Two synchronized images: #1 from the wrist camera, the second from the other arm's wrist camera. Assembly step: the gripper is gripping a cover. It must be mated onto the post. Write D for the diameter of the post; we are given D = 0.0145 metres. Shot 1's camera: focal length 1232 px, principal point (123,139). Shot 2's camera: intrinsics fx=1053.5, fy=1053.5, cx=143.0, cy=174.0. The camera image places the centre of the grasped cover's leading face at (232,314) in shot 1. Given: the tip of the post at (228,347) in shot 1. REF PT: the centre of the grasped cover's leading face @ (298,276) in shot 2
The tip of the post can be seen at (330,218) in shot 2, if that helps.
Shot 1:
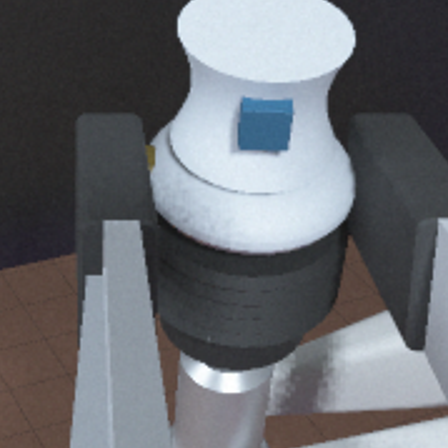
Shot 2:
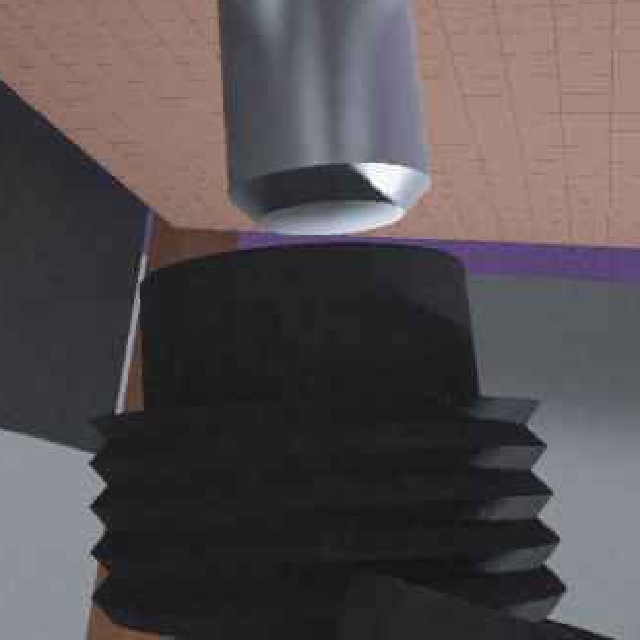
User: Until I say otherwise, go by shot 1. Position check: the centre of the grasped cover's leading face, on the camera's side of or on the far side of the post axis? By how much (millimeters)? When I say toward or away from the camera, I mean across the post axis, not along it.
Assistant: Far side, 3 mm
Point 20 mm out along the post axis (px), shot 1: (239,252)
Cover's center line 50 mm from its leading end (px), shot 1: (264,42)
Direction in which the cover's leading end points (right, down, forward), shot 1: [-0.03, 0.78, 0.63]
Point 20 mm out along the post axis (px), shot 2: (355,509)
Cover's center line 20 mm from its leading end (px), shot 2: (320,579)
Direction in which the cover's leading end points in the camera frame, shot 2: [-0.03, -0.96, 0.28]
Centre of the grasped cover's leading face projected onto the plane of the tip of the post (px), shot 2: (293,217)
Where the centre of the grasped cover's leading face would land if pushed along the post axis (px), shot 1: (230,333)

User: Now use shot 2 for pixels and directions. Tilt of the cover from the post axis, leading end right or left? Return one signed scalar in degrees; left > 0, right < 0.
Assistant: 0
